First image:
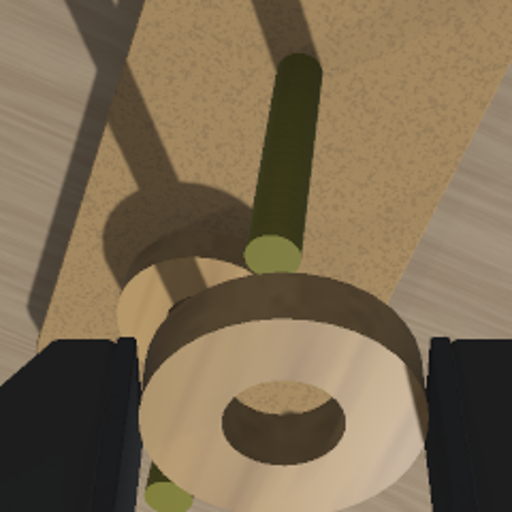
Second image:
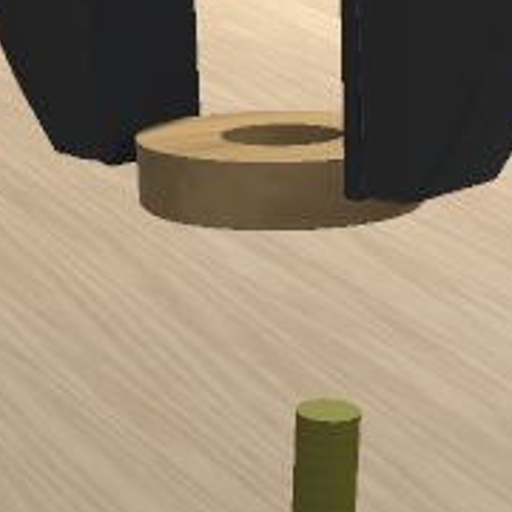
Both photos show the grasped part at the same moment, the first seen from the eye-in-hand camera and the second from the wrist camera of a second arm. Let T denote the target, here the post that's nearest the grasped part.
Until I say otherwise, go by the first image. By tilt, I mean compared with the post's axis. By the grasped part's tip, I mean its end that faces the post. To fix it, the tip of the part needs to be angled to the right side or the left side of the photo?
It needs to be angled to the right side.
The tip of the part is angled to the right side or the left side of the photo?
It is angled to the left side.
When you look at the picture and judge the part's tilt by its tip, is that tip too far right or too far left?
The tip is too far left.
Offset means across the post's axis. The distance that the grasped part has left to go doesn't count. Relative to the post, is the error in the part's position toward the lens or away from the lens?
Toward the lens
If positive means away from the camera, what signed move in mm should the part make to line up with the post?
+5.3 mm
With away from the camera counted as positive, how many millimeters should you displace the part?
5.3 mm
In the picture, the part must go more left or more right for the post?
More left
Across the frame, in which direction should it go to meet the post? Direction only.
left
